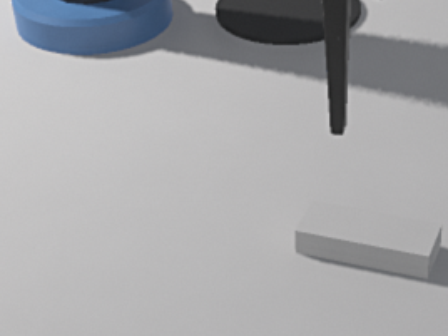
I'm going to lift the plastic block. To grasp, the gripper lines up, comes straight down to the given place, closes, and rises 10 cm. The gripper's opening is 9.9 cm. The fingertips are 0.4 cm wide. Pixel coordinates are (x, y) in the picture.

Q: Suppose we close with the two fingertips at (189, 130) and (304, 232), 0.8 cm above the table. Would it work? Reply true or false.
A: false
